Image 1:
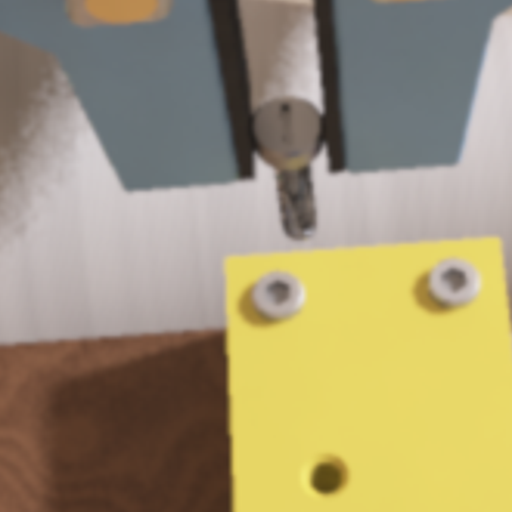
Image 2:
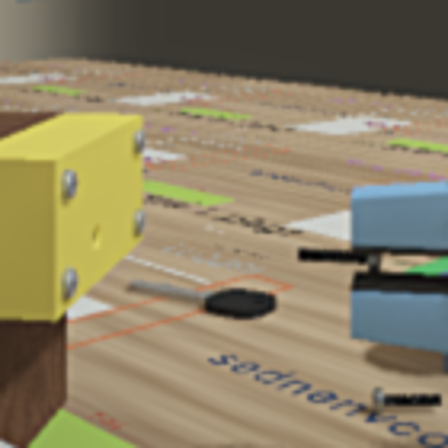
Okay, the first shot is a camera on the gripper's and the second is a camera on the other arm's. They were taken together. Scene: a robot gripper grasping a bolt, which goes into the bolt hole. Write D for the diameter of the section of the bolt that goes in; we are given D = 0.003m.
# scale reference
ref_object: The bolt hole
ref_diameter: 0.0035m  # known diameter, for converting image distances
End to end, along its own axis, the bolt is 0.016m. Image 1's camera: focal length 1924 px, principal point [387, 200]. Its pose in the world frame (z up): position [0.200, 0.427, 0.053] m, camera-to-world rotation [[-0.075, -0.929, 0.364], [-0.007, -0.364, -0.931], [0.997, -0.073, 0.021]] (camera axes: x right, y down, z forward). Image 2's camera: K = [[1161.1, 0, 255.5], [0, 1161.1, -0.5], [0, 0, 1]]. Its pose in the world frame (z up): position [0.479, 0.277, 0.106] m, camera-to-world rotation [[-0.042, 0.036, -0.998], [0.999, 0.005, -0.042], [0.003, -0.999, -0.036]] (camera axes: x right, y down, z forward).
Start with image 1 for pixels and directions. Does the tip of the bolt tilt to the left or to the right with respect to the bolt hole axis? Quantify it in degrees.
Right, 0.1 degrees
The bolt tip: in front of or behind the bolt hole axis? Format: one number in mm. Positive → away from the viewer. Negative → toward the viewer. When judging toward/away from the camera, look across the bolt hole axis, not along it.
6.8
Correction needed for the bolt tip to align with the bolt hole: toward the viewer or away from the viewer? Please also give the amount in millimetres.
Toward, 6.8 mm
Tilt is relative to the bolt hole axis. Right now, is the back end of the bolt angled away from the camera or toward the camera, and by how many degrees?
Away from the camera, 2.1 degrees
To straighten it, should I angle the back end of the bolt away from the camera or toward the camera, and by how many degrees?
Toward the camera, 2.1 degrees
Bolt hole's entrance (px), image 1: [324, 475]
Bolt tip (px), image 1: [299, 226]
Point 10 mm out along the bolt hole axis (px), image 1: [320, 440]
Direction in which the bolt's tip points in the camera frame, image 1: [0.02, 0.50, 0.87]
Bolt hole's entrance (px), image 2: [96, 237]
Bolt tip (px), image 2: [298, 254]
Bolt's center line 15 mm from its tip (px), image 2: [375, 258]
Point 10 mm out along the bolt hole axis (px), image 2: [144, 239]
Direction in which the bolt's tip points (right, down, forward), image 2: [-0.98, -0.01, 0.19]
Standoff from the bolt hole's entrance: 42.3 mm
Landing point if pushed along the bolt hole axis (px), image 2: [86, 244]
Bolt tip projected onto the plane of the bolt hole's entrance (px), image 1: [322, 413]
